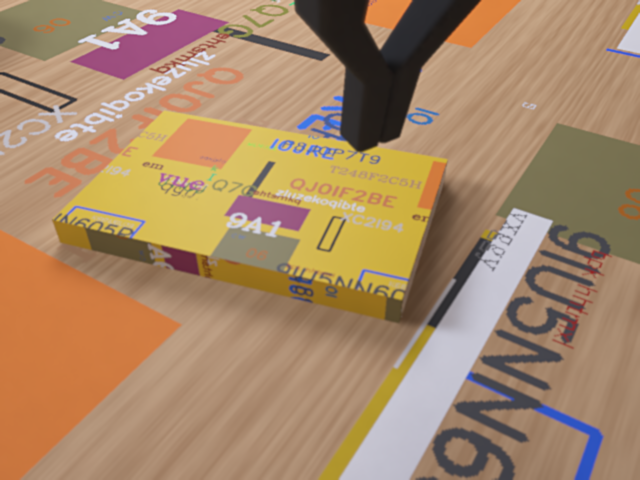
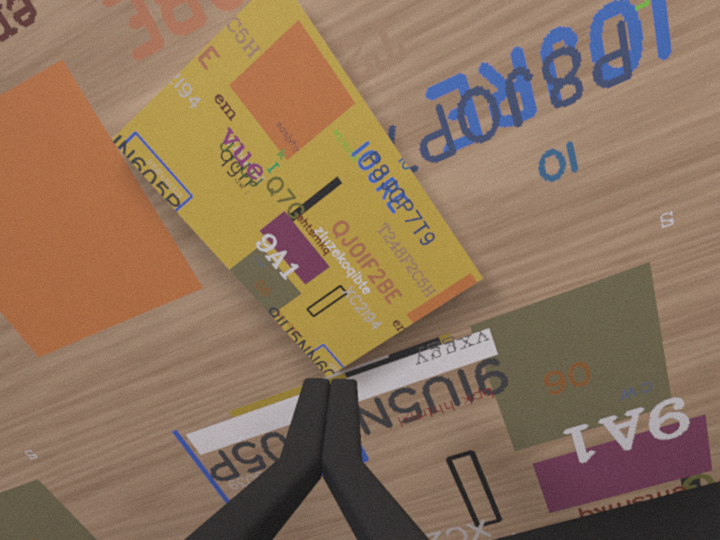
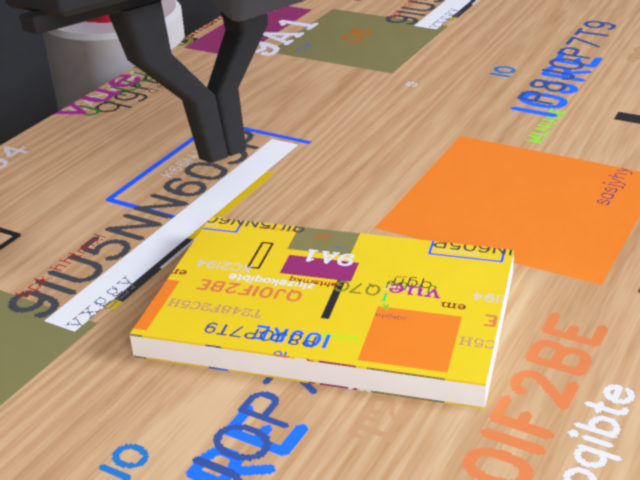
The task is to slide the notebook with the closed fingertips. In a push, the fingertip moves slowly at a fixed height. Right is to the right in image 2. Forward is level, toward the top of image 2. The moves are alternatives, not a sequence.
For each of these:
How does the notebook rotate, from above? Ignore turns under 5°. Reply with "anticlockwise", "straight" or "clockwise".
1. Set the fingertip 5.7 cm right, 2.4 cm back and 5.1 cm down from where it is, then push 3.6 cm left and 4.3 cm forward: straight
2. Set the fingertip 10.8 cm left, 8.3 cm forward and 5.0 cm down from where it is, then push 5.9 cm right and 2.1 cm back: straight
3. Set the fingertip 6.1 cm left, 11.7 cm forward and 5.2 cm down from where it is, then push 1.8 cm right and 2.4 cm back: straight
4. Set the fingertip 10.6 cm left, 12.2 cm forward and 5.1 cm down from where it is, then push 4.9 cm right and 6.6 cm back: anticlockwise
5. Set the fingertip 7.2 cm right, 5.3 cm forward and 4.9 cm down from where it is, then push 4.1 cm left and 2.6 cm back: clockwise
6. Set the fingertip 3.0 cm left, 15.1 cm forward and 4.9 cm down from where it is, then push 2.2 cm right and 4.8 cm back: clockwise
